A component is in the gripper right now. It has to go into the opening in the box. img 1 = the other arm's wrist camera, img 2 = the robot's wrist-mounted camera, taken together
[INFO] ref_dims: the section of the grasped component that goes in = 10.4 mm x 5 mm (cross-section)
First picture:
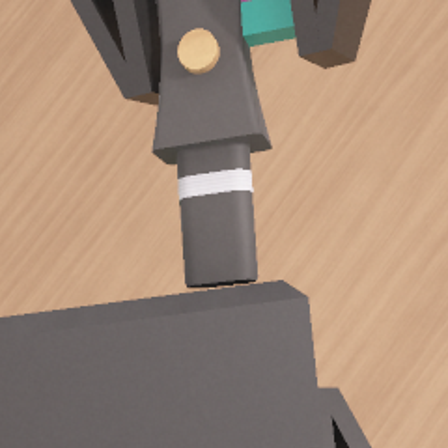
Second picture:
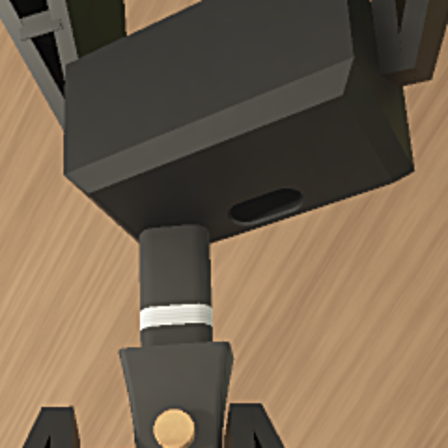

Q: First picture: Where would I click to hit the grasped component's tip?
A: [221, 284]

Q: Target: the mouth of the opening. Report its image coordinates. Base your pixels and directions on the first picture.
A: [124, 300]

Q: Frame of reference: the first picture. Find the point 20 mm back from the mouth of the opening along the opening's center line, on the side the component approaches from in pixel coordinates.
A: [104, 156]

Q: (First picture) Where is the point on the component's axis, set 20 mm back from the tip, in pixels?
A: [211, 140]

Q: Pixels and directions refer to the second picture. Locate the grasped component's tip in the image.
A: [173, 233]

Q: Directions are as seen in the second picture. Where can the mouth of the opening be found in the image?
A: [265, 207]

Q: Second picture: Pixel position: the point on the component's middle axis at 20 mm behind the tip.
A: [177, 363]

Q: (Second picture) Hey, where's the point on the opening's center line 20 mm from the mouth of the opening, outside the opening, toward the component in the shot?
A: [274, 333]

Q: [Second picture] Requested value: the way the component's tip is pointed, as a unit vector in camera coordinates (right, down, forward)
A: [-0.02, -0.97, 0.23]

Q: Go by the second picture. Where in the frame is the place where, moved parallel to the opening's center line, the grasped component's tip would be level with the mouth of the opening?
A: [173, 230]

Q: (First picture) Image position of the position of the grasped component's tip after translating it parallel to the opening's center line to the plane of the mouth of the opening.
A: [222, 287]

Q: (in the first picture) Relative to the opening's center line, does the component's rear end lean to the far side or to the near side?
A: far side

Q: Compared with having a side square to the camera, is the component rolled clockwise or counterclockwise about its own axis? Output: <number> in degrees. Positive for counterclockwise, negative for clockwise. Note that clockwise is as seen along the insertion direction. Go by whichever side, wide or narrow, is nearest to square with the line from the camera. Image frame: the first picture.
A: -12.9

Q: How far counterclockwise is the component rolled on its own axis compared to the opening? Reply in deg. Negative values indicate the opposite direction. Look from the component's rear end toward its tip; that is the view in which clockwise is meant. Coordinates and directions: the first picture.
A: -21.4

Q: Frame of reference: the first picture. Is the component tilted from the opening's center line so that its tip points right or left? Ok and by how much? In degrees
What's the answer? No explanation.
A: left, 3.2°

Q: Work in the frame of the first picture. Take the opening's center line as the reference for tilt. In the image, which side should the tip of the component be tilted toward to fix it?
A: Right

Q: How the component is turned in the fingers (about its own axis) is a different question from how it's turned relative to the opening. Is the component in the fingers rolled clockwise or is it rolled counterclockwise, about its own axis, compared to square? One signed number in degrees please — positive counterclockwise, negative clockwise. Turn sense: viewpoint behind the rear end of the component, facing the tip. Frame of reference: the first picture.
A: 8.8

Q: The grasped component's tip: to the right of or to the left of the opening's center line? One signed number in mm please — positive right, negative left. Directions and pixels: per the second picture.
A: -13.4

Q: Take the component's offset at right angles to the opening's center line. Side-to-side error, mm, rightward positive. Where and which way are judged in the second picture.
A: -13.4 mm

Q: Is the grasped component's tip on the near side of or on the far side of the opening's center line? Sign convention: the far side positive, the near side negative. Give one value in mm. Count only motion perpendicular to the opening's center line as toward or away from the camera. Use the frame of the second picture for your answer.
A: 4.1

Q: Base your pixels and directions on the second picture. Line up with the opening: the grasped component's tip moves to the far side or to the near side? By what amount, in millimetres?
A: near side, 4.1 mm
